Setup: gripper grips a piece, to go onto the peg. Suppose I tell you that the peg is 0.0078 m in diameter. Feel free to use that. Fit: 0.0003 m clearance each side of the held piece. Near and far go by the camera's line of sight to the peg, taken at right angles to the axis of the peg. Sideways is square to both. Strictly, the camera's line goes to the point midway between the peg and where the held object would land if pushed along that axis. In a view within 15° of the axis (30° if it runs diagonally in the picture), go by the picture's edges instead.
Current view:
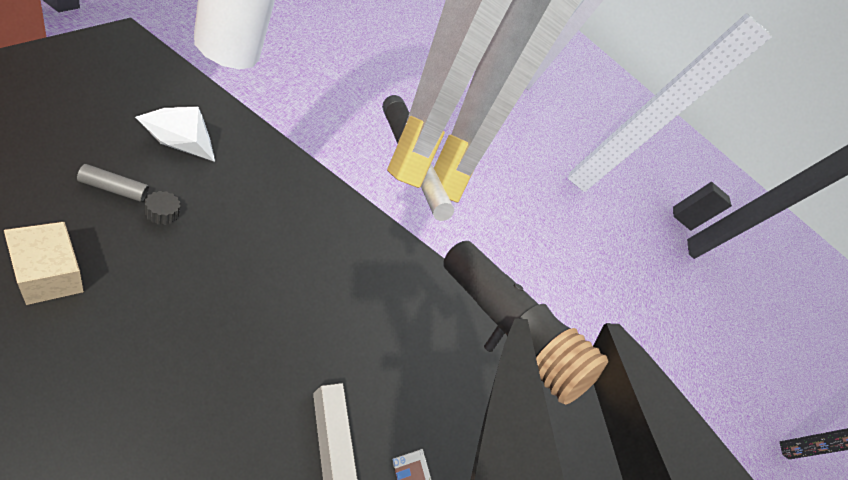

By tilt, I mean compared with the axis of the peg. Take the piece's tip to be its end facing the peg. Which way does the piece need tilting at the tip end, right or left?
Right
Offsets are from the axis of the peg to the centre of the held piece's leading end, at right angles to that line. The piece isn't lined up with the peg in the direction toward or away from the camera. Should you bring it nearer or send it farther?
Nearer
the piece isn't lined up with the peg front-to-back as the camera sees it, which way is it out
back, away from the camera
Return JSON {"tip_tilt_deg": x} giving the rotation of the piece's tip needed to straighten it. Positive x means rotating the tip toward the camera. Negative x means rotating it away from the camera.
{"tip_tilt_deg": -10.0}
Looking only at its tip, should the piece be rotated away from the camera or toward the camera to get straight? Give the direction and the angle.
Away from the camera, 10.0°
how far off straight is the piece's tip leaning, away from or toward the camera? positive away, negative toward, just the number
-10.0°
